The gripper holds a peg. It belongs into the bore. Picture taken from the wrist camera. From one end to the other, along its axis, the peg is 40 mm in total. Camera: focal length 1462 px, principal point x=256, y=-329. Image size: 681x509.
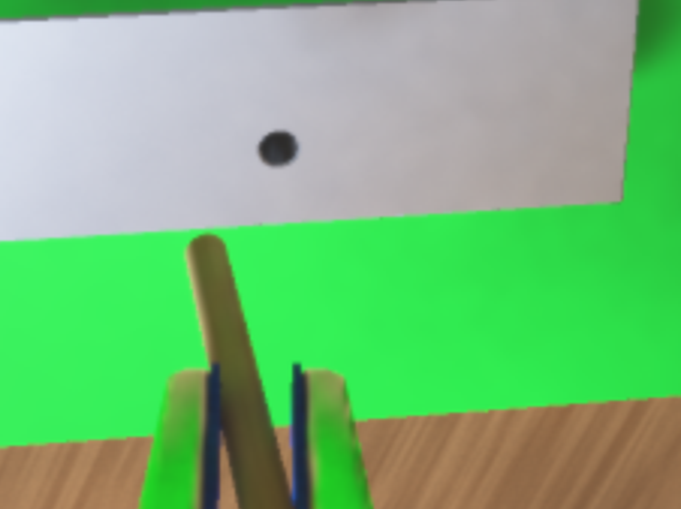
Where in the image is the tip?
x=206, y=252
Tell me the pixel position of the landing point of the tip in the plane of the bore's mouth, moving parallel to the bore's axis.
x=193, y=105
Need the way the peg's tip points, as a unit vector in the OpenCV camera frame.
[-0.17, -0.18, 0.97]
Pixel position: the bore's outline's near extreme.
x=277, y=132
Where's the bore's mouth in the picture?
x=279, y=149
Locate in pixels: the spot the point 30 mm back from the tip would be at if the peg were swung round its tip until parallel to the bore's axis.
x=227, y=497
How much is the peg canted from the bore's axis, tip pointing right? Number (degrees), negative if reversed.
-5
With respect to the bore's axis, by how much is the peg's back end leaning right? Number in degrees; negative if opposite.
5
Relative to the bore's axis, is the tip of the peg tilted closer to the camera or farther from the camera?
Farther
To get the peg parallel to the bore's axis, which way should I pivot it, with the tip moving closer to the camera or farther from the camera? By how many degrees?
Closer, 6°
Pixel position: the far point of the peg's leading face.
x=208, y=271
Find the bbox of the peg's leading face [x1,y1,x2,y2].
[185, 233, 226, 271]
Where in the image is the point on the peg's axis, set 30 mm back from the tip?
x=255, y=459
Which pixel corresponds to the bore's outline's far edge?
x=281, y=165
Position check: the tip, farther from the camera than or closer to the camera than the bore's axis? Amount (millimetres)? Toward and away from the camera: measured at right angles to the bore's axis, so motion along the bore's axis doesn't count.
Closer, 8 mm
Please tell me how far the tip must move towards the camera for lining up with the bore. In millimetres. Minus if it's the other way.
-8
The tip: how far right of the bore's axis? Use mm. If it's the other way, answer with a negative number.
-10
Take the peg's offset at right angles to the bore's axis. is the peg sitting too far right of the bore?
no
